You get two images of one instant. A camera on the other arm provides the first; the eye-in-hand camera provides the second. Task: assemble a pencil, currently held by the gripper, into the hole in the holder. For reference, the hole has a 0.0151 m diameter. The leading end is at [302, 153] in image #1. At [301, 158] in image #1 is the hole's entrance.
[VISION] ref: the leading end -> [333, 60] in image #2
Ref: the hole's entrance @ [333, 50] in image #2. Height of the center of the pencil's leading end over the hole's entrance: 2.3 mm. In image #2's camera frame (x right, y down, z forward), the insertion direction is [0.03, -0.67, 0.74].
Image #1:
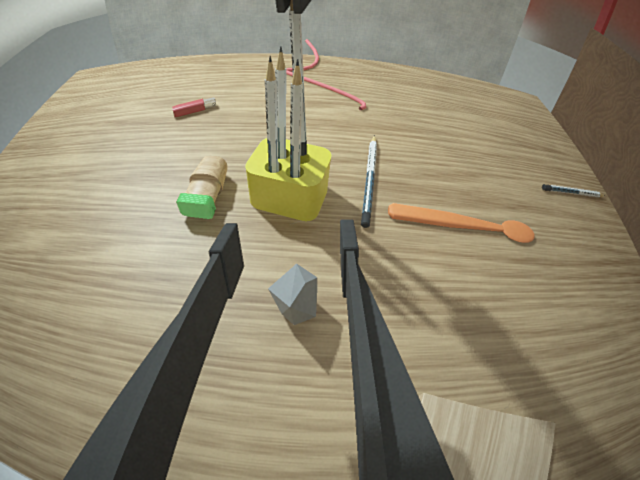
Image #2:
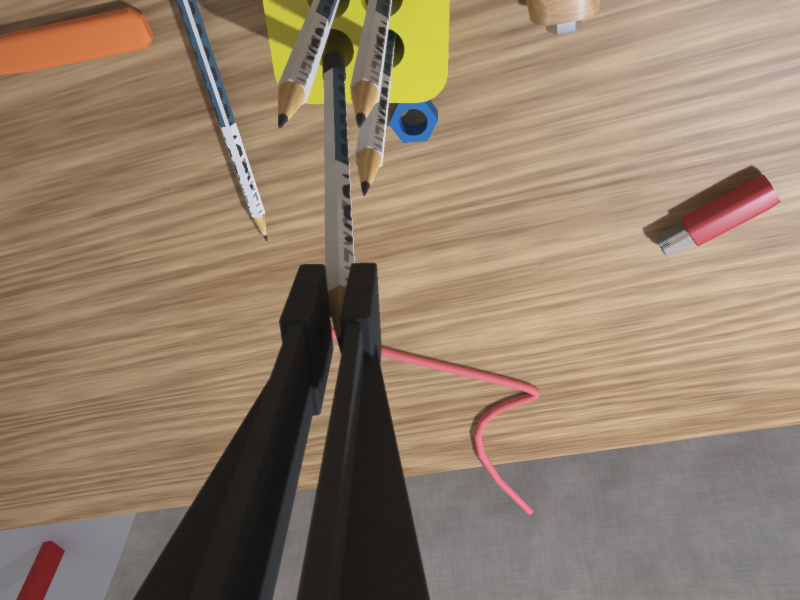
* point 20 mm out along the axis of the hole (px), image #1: [302, 139]
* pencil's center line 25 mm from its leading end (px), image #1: [301, 127]
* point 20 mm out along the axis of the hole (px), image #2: [326, 72]
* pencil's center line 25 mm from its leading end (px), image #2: [334, 94]
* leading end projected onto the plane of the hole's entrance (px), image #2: [334, 57]
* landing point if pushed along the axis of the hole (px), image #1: [302, 156]
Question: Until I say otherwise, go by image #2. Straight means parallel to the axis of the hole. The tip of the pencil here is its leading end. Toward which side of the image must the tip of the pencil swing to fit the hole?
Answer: Right
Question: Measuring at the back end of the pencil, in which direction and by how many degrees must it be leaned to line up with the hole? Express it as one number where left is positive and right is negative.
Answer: +8°
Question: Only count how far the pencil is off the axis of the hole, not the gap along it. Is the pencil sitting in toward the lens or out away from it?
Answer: out
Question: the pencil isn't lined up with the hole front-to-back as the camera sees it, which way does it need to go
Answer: forward, toward the camera
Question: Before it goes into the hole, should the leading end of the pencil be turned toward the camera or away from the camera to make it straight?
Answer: away
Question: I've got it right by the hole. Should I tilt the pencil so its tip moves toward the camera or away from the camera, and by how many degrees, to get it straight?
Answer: Tip away from the camera, 2°
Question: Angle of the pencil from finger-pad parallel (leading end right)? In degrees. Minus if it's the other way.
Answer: -5
